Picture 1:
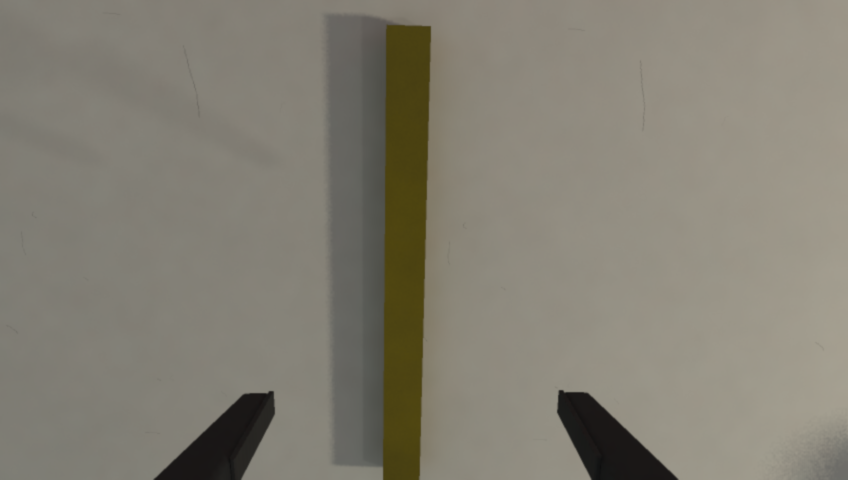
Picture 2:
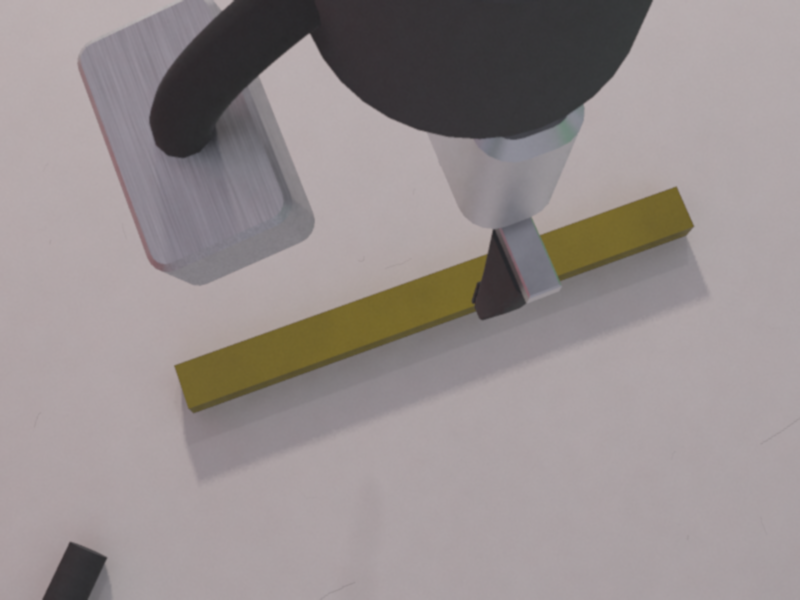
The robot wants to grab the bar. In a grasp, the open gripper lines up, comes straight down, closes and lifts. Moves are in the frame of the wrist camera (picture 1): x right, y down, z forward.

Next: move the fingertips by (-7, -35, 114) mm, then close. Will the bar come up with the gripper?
Yes.

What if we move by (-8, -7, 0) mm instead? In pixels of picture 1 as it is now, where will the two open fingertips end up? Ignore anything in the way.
(241, 374) and (524, 374)

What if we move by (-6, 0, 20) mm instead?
(275, 377) and (516, 377)

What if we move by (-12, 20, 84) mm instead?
(309, 380) and (472, 380)

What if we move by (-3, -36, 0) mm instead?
(262, 252) and (545, 252)

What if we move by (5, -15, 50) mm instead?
(334, 307) and (531, 307)

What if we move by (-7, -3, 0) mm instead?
(246, 391) and (529, 390)
